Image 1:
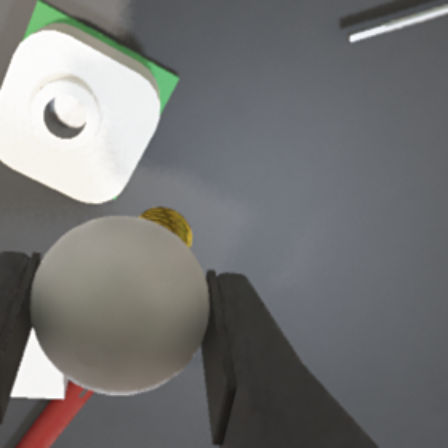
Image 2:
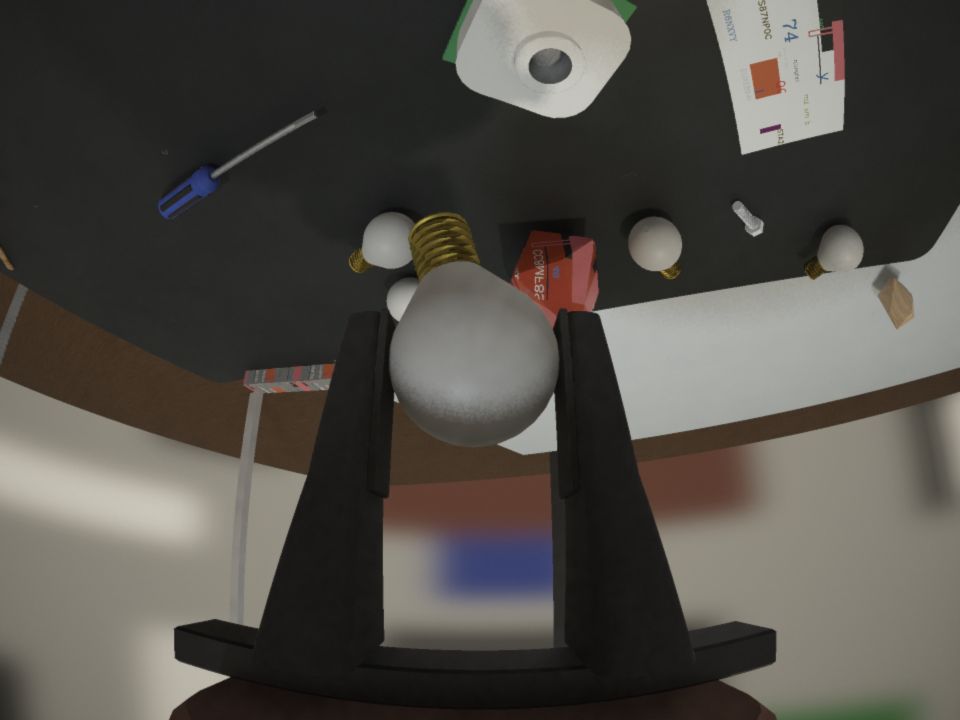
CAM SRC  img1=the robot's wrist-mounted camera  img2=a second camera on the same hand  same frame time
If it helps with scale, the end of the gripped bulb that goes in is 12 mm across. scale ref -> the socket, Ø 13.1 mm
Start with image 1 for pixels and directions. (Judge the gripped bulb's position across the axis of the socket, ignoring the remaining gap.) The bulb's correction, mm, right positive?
-28.7 mm
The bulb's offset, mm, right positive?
28.7 mm
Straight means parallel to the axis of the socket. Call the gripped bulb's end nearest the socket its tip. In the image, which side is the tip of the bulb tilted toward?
Right
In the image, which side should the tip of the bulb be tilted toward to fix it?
Left
